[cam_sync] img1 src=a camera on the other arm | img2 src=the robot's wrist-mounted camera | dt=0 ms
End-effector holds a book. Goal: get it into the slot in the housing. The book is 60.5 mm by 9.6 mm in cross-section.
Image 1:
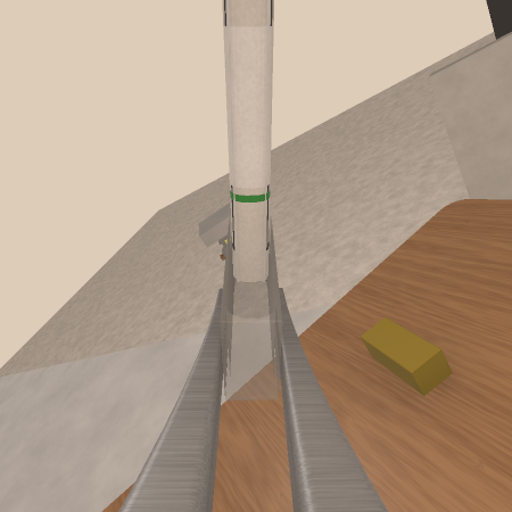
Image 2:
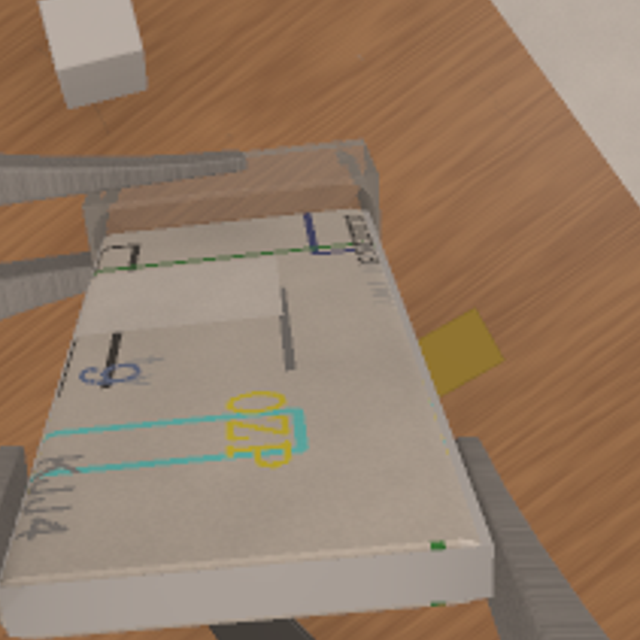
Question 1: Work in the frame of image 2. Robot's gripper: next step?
It's lined up and straight, so slide it straight in.
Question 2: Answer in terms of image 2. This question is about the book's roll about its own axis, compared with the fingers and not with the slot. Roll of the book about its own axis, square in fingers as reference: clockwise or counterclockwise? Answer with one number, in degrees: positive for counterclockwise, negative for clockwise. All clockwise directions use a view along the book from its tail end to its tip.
+4.9
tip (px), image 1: [250, 232]
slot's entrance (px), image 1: [250, 258]
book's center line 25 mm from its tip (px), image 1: [249, 153]
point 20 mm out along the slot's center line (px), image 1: [250, 202]
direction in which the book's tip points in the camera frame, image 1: [0.01, 0.79, 0.61]
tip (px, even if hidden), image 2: [234, 241]
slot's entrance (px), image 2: [232, 227]
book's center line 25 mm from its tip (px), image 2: [234, 281]
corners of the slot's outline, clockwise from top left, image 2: [89, 212], [372, 181], [374, 243], [99, 272]
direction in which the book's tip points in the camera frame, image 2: [0.01, -0.52, 0.86]
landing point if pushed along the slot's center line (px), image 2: [233, 227]
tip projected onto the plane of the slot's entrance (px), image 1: [250, 257]
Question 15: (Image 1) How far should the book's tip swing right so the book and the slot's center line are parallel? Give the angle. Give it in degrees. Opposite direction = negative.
0.0
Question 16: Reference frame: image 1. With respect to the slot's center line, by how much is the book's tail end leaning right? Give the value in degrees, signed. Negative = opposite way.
0.0
